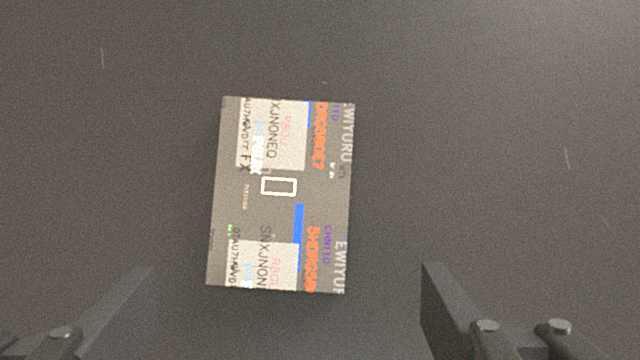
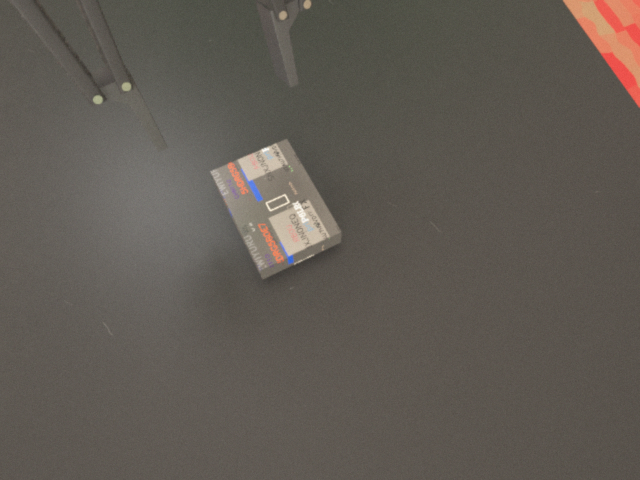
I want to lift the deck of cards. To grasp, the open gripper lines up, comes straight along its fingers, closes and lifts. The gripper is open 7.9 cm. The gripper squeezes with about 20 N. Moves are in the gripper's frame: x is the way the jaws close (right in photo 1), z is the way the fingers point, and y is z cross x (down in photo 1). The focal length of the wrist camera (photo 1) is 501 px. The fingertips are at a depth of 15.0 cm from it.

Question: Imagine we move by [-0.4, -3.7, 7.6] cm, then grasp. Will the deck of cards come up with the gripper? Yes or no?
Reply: Yes

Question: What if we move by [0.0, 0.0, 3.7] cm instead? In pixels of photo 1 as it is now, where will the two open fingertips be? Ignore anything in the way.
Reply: [187, 253] and [400, 250]

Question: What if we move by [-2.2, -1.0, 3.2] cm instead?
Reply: [120, 233] and [342, 230]

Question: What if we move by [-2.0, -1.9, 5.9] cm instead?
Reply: [149, 189] and [344, 185]

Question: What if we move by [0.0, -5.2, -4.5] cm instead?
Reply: [56, 152] and [476, 145]
